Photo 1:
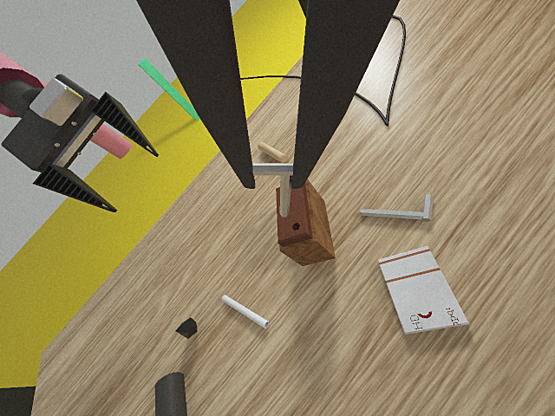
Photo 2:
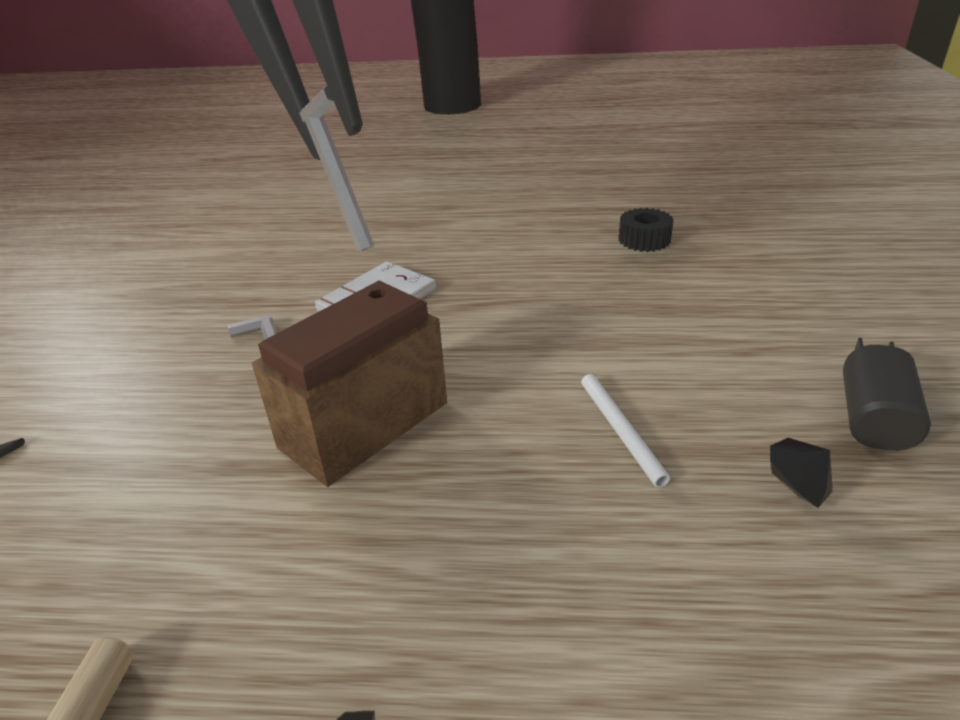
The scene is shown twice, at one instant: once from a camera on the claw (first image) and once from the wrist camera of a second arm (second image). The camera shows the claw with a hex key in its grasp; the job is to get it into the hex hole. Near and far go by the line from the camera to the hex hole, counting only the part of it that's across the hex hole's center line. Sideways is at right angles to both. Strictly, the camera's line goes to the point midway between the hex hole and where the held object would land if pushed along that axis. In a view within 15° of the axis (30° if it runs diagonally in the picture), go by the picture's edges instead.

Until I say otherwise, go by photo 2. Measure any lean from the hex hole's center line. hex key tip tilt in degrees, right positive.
13
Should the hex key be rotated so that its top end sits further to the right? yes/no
yes
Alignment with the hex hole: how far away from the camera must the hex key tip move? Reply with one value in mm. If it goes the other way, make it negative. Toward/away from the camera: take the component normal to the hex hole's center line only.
0.4
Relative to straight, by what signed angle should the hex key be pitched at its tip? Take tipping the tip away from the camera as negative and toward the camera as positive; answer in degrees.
-29°
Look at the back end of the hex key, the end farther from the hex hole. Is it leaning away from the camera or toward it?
Away
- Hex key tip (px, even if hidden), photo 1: [284, 213]
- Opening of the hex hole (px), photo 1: [296, 226]
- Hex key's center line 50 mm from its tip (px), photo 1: [286, 174]
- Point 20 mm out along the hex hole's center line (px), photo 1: [284, 216]
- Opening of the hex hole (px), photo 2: [377, 293]
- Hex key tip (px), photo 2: [366, 249]
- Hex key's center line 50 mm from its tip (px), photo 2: [316, 125]
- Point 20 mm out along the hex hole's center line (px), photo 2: [370, 250]
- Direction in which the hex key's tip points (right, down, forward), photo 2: [0.35, 0.92, 0.16]
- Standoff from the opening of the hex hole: 20.7 mm
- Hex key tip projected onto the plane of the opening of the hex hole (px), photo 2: [373, 295]
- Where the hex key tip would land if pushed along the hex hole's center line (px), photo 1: [296, 224]
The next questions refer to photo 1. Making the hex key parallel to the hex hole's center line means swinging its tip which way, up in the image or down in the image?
Up
